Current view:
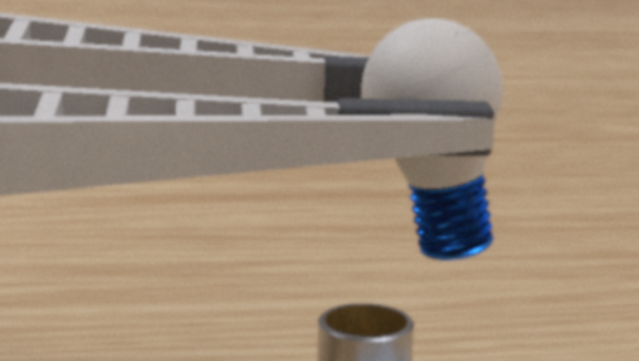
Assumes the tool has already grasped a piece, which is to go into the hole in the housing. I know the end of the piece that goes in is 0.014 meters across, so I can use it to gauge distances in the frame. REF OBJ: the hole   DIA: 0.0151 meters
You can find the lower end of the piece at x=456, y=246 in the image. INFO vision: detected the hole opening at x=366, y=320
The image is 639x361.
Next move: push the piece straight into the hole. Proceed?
Not yet. Swing the piece's top 12° to the right and 3° further from the camera, pivoting on its bottom. Shift the piece 15.7 mm to the left and 1.9 mm nearer to the camera. Then guide it straight in.
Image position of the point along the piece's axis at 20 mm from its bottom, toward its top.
x=440, y=141
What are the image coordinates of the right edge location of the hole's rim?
x=407, y=322
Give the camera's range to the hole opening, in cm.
27.3 cm
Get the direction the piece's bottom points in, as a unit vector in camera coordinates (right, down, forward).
[0.15, 0.90, 0.40]
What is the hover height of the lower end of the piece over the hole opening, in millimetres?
14.6 mm
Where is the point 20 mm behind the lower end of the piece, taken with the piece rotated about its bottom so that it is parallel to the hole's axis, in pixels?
x=463, y=138
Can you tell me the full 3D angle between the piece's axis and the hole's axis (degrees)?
12°
